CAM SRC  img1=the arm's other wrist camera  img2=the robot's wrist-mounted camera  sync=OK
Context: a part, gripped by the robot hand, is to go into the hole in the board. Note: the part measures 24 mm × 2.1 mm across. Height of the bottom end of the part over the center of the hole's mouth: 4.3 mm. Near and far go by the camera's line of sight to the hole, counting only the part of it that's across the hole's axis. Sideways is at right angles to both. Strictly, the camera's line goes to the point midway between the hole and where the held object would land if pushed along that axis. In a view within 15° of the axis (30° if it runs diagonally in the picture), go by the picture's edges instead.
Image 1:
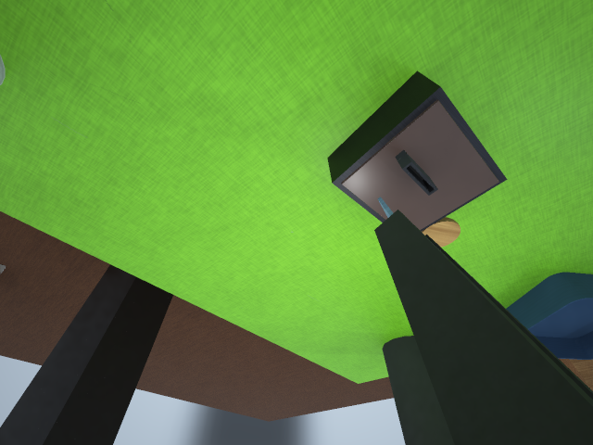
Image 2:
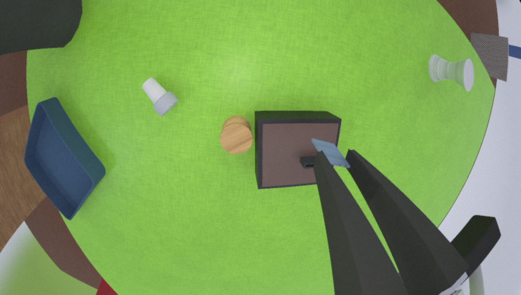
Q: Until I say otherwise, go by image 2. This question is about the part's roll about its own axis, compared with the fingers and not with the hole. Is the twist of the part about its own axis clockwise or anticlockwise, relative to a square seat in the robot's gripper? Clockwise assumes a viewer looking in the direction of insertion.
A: clockwise
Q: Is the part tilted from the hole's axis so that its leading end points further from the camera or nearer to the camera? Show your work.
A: If it were straight, the part would be seen about 34° from end-on
It's seen about 41° from end-on
Its back end leans 41 - 34 = 7° further from the camera, so its leading end points nearer to the camera
Final answer: nearer
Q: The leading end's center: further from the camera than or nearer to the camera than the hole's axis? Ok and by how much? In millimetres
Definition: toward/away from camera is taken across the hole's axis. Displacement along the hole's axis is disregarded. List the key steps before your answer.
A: Image 2: leading end at (322, 141), hole at (318, 165)
Image 1: leading end at (386, 211), hole at (420, 179)
Let g be the gap along the axis, d the offset away from image 2's camera, and s the offset to the right in image 2
s ≈ 17.4 mm
In image 2 it looks -13.1 mm out along the axis: 0.61 g + 0.79 d - 0.06 s = -13.1
In image 1 it looks 6.2 mm out along the axis: 0.65 g - 0.61 d - 0.45 s = 6.2
Solving: g = 4.2 mm, d = -18.5 mm
Final answer: 18.5 mm nearer
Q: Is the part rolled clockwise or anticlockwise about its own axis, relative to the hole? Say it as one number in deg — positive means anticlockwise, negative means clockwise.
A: -16
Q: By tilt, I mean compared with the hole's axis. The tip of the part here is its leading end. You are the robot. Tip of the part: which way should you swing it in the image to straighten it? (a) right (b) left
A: b
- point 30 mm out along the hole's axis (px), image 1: (443, 213)
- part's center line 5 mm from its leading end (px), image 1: (389, 215)
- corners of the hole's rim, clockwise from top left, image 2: (306, 164), (329, 163), (329, 165), (305, 167)
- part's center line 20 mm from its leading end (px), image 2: (332, 155)
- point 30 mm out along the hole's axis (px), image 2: (331, 182)
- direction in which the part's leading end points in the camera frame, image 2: [-0.11, -0.57, 0.82]
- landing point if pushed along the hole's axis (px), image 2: (320, 140)
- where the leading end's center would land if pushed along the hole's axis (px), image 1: (384, 207)
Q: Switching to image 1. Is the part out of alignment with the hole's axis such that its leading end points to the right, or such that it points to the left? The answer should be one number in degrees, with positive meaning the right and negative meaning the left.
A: -10
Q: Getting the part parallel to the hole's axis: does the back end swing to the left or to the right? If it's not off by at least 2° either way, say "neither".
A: left
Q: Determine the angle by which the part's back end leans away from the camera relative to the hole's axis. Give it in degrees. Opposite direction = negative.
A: -3
